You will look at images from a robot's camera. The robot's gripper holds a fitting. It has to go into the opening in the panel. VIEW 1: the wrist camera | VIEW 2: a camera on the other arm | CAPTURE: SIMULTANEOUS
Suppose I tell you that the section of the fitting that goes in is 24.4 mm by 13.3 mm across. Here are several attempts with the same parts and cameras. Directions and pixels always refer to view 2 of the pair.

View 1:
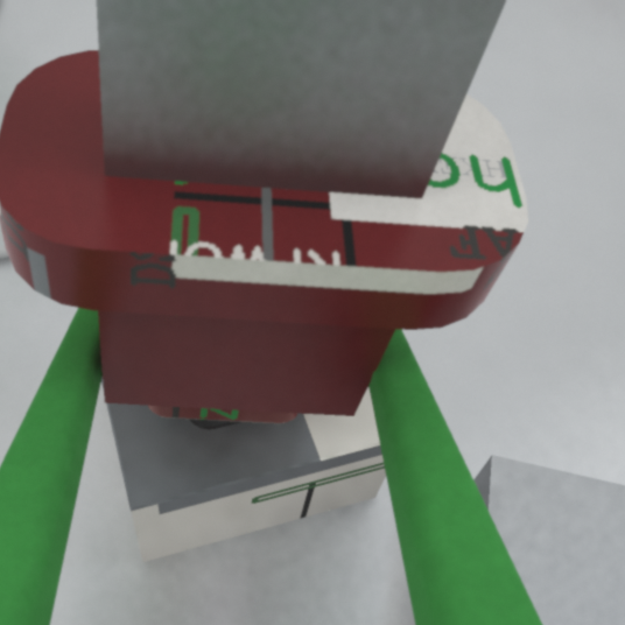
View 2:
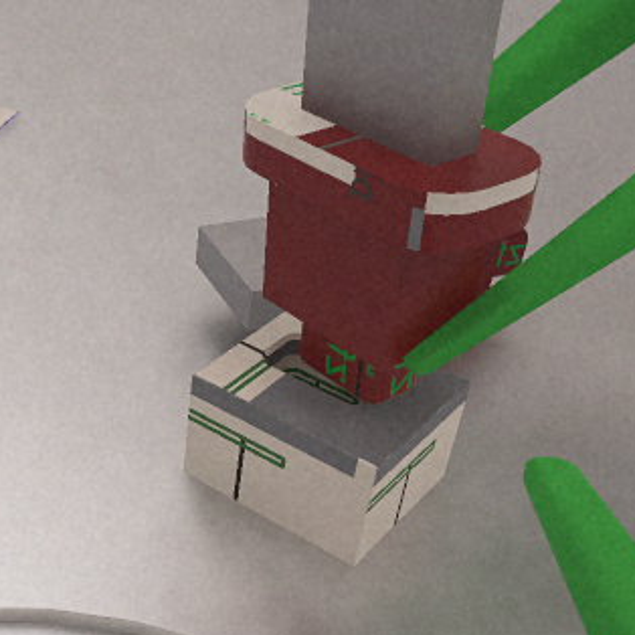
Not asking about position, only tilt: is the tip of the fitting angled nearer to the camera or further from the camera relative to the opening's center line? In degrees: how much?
2 degrees nearer

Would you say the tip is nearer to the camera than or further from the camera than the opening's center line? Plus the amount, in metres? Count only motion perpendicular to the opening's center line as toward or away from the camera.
0.002 m nearer

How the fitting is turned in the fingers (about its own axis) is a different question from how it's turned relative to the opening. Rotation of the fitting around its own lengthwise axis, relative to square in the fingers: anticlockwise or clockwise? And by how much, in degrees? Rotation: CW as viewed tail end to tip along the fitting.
0 degrees
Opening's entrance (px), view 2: [325, 367]
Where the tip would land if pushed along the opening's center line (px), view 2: [354, 377]
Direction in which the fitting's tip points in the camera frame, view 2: [0.01, 0.79, 0.62]

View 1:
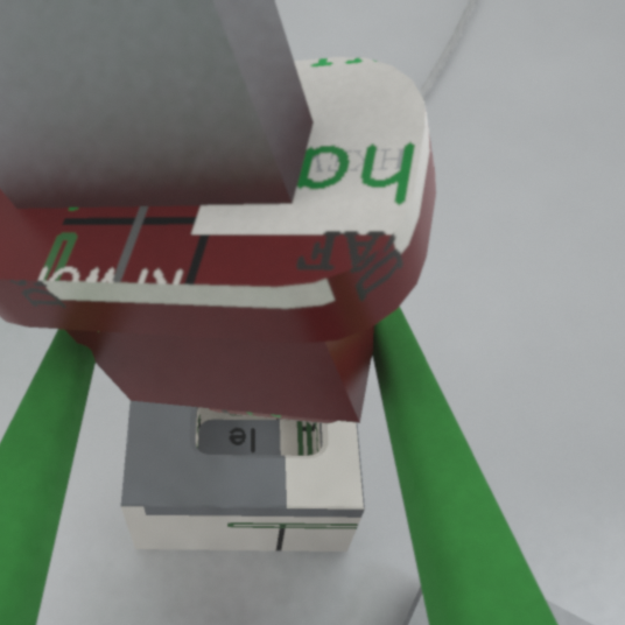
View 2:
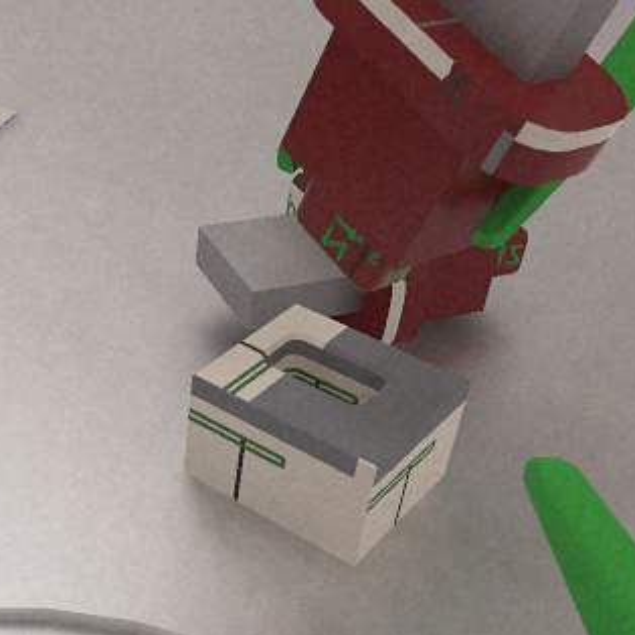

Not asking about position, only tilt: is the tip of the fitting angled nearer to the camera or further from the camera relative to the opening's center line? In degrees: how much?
9 degrees further

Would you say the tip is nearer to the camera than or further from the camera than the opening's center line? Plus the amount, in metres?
0.006 m further

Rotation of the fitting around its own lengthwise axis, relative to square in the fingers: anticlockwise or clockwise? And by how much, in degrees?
14 degrees clockwise
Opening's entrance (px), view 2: [325, 367]
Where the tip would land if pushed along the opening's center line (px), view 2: [328, 351]
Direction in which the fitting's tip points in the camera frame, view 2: [-0.28, 0.57, 0.77]

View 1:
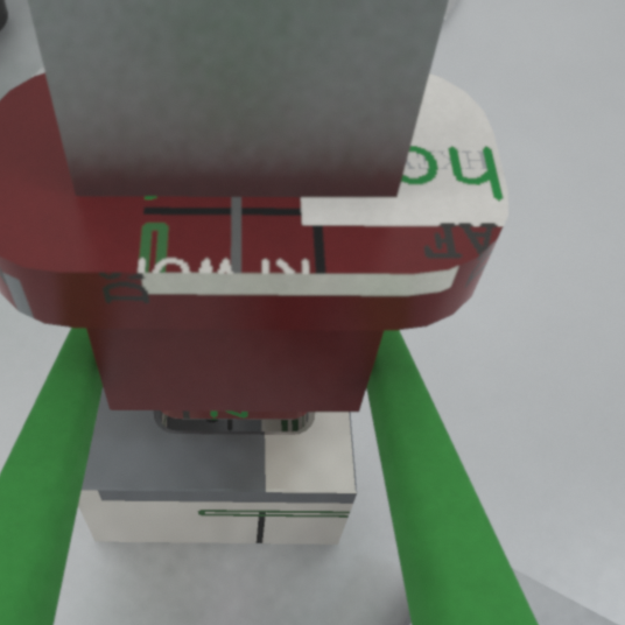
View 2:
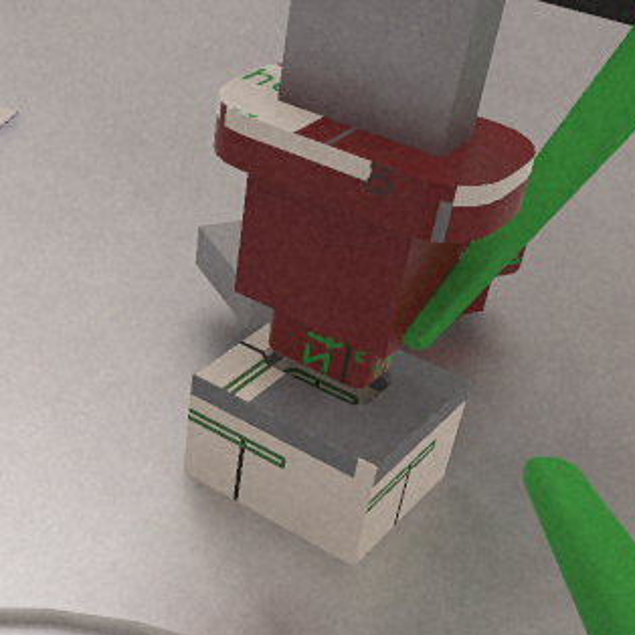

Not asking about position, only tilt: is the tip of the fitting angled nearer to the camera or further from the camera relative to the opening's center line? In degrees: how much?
0 degrees

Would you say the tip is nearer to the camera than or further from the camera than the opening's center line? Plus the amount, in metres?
0.000 m

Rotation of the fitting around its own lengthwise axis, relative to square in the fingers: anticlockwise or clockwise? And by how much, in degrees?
0 degrees
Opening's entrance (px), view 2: [325, 367]
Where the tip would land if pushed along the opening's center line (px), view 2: [325, 367]
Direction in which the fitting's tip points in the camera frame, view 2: [-0.05, 0.75, 0.65]

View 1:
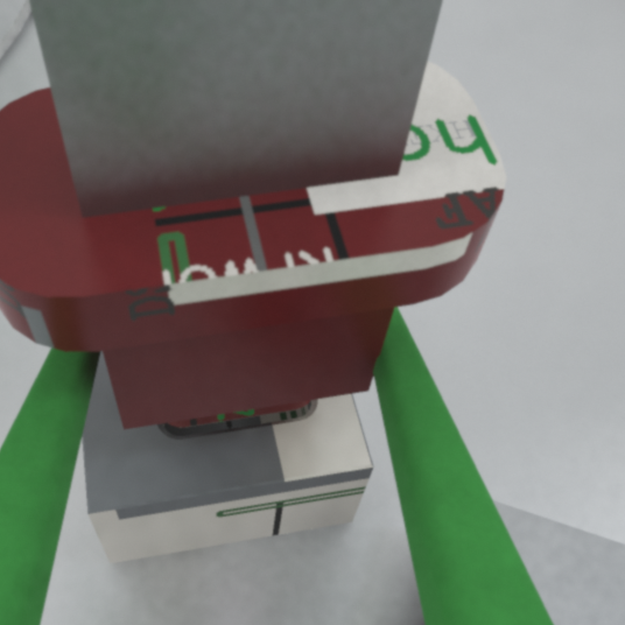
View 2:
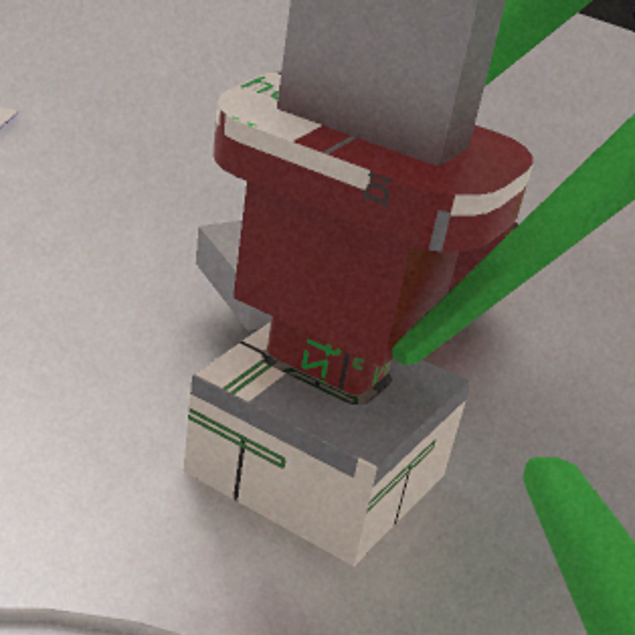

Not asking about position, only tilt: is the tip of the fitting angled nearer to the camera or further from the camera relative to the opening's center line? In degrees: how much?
0 degrees

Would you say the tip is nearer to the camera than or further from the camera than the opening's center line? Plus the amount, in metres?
0.000 m

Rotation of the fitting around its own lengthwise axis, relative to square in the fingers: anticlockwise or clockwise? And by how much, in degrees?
10 degrees anticlockwise
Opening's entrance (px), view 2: [325, 367]
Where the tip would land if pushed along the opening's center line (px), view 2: [325, 367]
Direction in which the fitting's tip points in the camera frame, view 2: [-0.05, 0.75, 0.66]
